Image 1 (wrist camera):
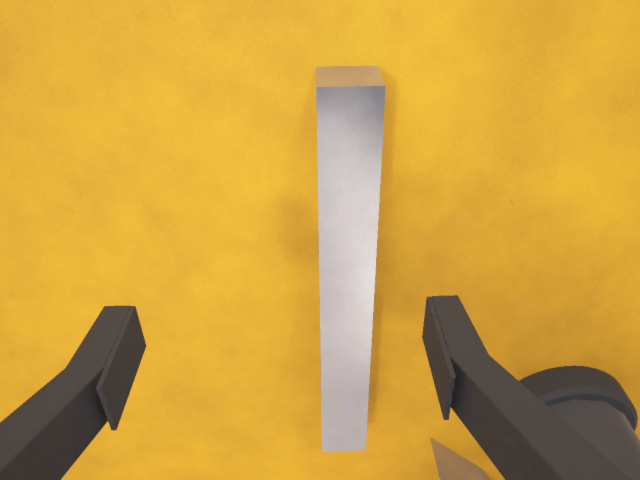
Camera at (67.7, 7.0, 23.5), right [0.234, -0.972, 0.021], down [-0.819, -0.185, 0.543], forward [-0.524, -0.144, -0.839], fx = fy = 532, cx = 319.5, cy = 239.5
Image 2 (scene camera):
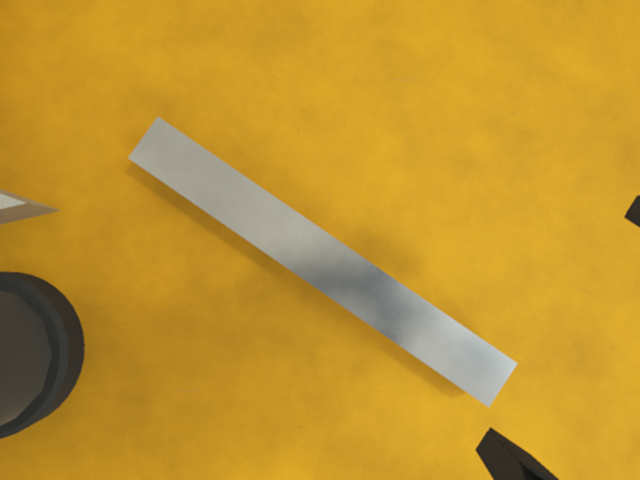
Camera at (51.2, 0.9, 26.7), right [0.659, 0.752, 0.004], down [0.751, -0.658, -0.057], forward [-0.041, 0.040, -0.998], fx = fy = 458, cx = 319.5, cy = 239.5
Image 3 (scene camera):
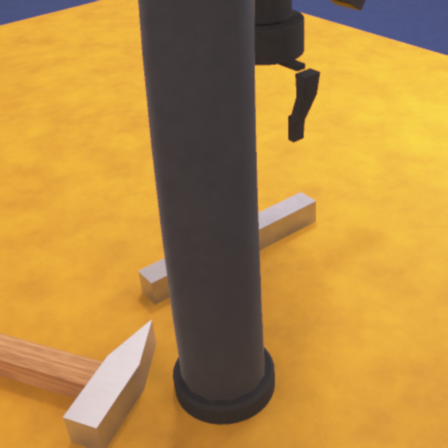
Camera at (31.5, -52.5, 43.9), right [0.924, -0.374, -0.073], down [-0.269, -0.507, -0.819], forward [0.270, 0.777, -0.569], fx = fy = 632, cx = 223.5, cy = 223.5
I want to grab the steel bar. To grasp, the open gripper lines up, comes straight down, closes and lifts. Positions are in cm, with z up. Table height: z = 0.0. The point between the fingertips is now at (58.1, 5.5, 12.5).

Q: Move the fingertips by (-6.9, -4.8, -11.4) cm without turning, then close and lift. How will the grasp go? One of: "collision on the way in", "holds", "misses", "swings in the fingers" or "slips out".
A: holds

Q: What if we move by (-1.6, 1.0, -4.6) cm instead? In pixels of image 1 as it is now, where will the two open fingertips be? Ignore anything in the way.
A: (143, 267) and (357, 260)

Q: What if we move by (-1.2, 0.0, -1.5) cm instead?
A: (152, 320) and (401, 312)
